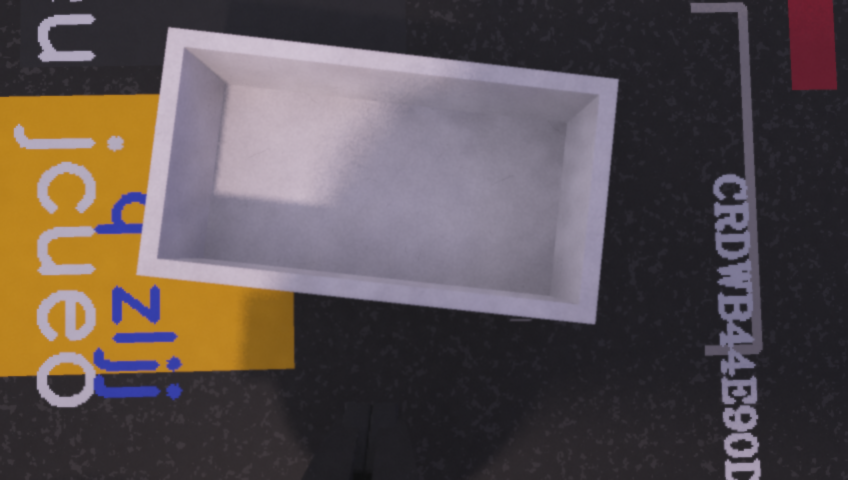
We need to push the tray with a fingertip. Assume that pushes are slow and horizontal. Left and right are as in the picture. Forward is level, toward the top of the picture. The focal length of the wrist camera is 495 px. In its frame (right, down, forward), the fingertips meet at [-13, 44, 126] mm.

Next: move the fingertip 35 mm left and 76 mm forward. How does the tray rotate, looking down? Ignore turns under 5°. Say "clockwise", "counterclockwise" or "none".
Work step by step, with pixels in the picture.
The push goes from [372, 412] to [236, 115].
In the picture, it goes mostly up.
The center of mass is at [385, 186].
The push's line passes left of the center of mass.
Pushing up, left of the center of mass, turns it clockwise.
Answer: clockwise
